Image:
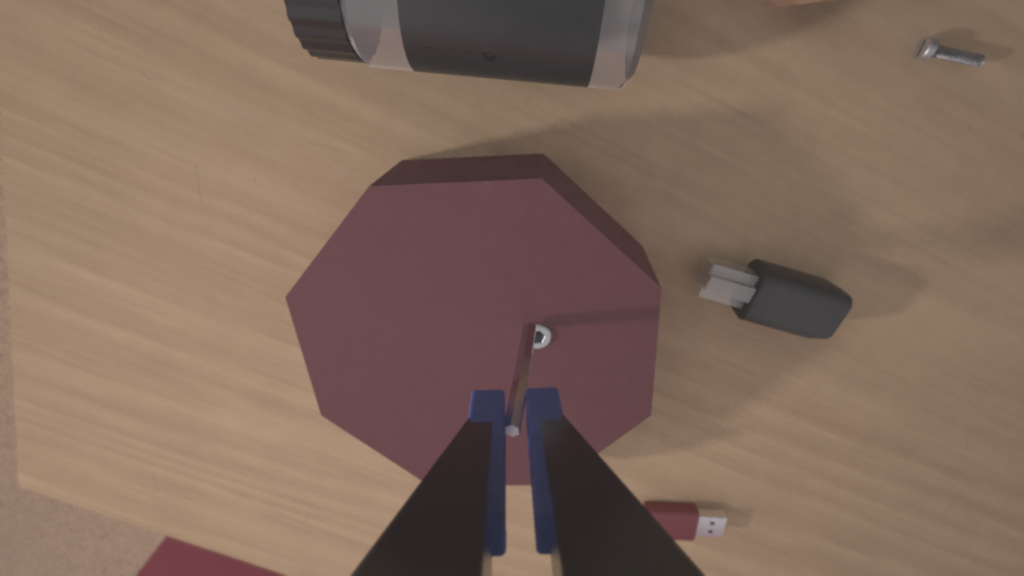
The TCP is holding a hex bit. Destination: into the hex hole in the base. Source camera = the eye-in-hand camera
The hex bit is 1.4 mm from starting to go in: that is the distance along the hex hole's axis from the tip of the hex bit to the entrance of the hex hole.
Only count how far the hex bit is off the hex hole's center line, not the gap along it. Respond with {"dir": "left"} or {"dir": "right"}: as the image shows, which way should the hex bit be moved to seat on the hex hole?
{"dir": "right"}
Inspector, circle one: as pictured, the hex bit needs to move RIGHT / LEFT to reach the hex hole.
Right
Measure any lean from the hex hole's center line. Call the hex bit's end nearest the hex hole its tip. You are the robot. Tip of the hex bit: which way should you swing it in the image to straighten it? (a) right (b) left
b
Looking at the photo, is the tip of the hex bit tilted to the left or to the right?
To the right.
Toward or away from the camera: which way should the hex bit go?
Away from the camera
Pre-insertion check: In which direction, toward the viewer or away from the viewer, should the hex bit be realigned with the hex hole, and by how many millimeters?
Away from the viewer, 4.0 mm
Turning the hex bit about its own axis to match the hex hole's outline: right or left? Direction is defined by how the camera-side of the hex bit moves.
Right
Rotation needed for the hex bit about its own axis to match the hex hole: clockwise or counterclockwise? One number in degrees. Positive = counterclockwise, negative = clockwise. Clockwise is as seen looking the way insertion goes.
-21.5
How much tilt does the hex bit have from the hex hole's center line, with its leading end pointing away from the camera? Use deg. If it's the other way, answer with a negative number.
-3.7
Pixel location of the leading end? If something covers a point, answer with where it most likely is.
(529, 327)
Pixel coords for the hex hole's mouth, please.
(537, 337)
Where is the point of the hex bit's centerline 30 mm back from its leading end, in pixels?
(516, 402)
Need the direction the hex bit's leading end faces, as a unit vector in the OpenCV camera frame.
[0.13, -0.50, 0.86]
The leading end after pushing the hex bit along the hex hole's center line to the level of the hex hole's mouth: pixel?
(530, 324)
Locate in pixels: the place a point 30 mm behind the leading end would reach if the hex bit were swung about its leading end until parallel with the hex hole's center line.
(524, 396)
